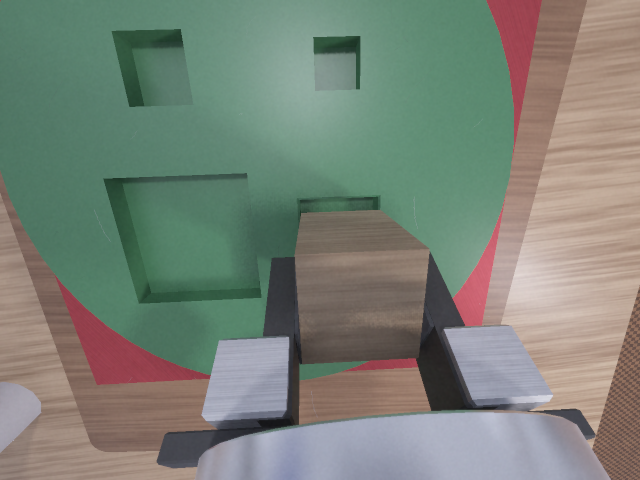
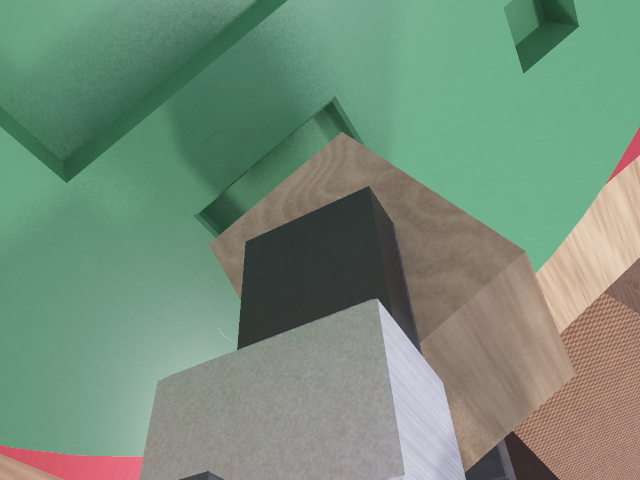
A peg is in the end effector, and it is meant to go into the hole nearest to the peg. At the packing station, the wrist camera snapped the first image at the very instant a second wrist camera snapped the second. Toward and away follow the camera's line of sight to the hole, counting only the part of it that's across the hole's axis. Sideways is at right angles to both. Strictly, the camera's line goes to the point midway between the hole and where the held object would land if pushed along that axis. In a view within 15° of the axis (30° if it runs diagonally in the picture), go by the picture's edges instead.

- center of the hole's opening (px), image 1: (339, 236)
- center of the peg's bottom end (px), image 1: (341, 248)
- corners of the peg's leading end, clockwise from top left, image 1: (301, 212), (380, 209), (377, 280), (305, 284)
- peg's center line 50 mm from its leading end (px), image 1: (359, 303)
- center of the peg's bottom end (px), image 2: (318, 240)
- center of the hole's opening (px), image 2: (310, 214)
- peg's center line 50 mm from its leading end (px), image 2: (450, 383)
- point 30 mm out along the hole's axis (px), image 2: (371, 276)
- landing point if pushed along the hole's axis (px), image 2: (301, 222)
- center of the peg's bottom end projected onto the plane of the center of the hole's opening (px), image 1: (339, 242)
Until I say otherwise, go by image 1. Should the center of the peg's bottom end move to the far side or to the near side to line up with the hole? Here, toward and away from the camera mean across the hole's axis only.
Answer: near side
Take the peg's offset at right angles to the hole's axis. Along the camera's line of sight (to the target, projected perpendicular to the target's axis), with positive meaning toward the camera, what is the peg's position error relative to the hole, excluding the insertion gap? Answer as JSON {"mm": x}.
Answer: {"mm": -2.8}
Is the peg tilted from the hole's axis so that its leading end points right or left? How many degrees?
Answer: 0°
